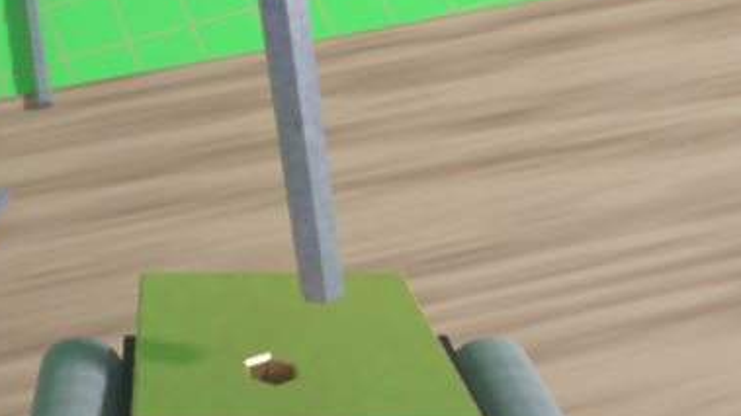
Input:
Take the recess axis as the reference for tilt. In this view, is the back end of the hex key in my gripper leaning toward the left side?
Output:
Yes

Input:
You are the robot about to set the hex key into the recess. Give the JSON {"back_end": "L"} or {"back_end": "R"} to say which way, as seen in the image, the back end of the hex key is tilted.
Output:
{"back_end": "L"}

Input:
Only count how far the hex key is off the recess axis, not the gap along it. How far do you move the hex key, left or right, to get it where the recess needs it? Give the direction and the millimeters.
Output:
3.9 mm left
